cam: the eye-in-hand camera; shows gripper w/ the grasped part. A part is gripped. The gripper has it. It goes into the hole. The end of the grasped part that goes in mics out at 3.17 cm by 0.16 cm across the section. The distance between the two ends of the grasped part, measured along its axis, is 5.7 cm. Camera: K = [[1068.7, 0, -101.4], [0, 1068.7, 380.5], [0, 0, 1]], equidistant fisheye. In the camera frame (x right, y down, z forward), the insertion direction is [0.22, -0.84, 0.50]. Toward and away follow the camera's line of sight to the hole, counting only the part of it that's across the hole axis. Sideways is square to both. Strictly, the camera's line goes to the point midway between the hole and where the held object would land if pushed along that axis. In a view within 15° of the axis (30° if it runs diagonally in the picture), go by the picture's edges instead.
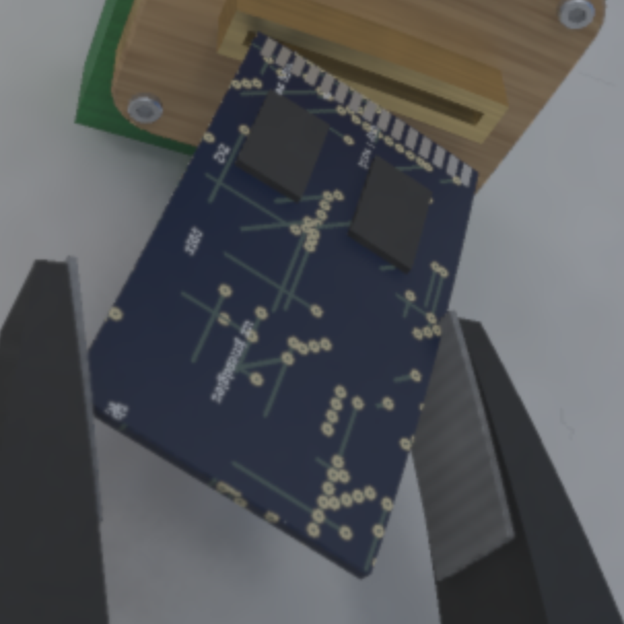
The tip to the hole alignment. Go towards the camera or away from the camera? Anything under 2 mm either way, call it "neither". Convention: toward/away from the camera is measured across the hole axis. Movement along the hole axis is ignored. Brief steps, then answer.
Tip at (369,104), hole at (367,78)
Gap along the axis ≈ 4.6 mm
Pushed straight in, it lands at (366,78)
Its miss has a component of 0.1 px away from the camera
Scale that way ≈ 6.14 px/mm
Offset = 0.1 / 6.14 = 0.0 mm
So: neither
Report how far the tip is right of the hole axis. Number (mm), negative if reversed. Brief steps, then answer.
Tip at (369,104), hole at (367,78)
Gap along the axis ≈ 4.6 mm
Pushed straight in, it lands at (366,78)
Its miss has a component of 1.2 px left
Scale that way ≈ 7.96 px/mm
Offset = 1.2 / 7.96 = 0.2 mm
So: -0.2
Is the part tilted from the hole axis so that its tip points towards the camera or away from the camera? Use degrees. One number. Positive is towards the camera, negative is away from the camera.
-8
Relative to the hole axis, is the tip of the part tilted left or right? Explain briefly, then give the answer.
Tip at (369,104)
50 mm back along its center line: (248,423)
If it were straight, that would be at (386,481)
The difference has a component of 134.4 px left
At about 10.8 px/mm, that's 134.4 / 10.8 = 12.4 mm
Its rear end leans asin(12.4 / 50) = 14° that way, so its tip points right
So: Right
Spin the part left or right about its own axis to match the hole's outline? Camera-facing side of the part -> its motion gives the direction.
Left
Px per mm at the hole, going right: 8.0
